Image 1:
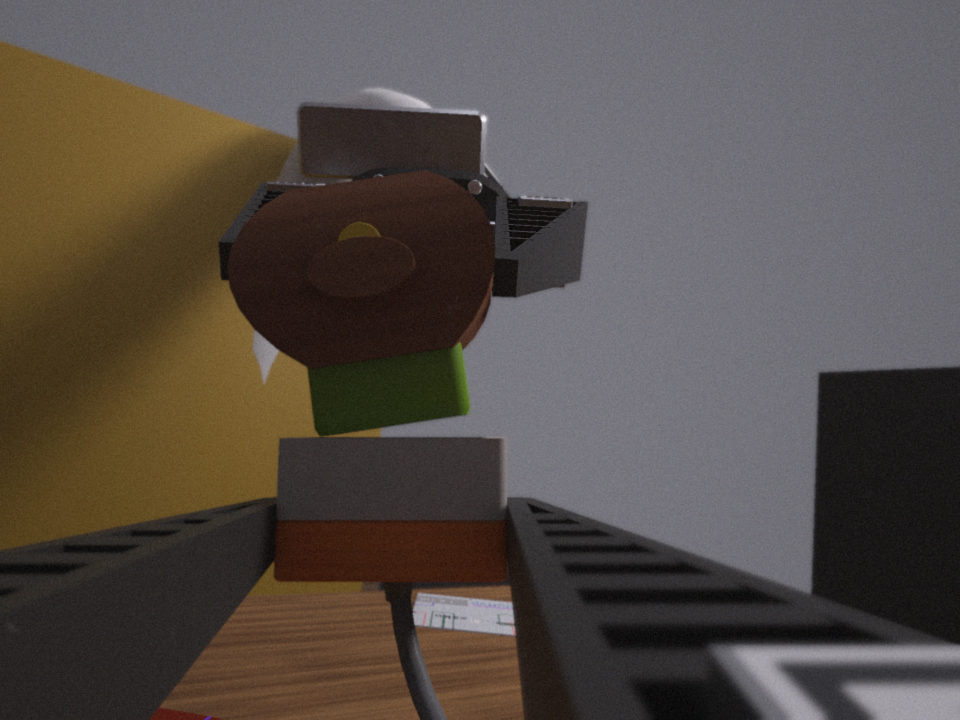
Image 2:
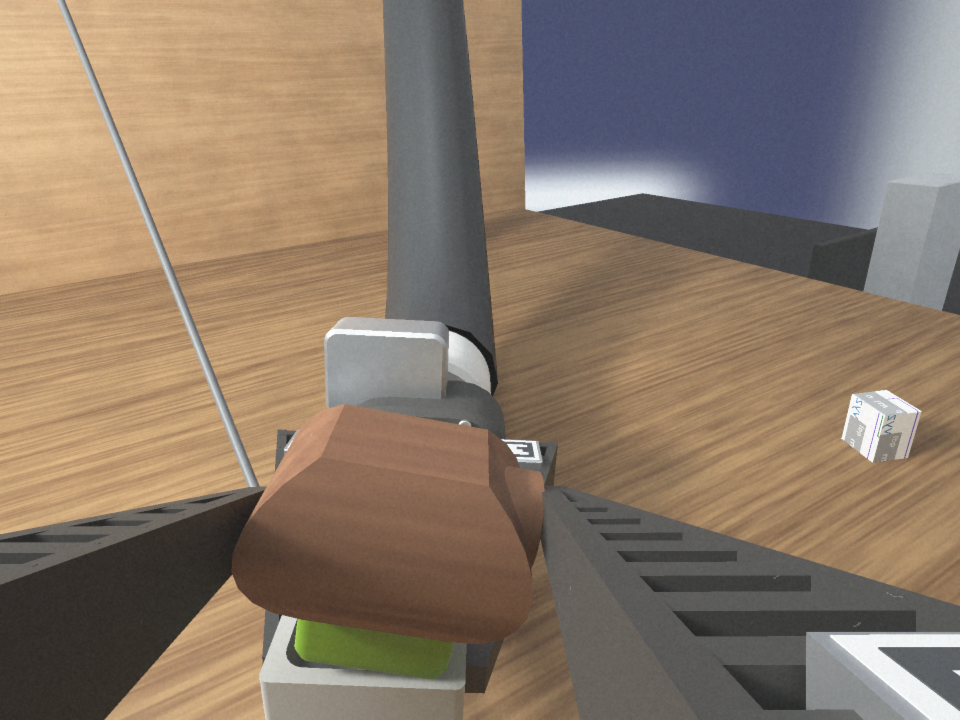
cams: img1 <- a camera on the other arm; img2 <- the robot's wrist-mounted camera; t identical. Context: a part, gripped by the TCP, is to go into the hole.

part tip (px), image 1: [396, 425]
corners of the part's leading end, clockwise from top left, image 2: [313, 602], [446, 623], [442, 681], [294, 659]
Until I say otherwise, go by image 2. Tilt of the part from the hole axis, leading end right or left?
left
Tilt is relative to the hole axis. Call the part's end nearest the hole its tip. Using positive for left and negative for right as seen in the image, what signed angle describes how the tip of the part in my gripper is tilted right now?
9°
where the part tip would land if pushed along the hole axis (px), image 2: [375, 648]
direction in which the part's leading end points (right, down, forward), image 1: [0.15, 0.98, -0.10]
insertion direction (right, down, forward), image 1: [0.00, 0.99, -0.12]
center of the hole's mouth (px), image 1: [401, 437]
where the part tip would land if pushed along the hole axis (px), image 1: [396, 437]
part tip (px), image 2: [375, 640]
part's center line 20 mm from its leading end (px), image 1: [383, 327]
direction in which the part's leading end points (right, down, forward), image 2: [-0.20, 0.90, 0.39]
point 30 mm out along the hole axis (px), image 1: [403, 285]
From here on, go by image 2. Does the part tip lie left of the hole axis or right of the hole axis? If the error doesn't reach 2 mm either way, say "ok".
ok
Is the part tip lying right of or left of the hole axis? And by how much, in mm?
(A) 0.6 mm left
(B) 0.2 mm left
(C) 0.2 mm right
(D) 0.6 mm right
D
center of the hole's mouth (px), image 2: [371, 633]
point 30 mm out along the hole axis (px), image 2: [368, 518]
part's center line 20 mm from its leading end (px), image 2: [389, 564]
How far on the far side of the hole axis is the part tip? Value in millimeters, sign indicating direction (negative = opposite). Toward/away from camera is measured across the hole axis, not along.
-4.0
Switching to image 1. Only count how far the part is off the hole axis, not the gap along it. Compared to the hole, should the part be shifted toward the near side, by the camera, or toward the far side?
Toward the near side, 3.9 mm.
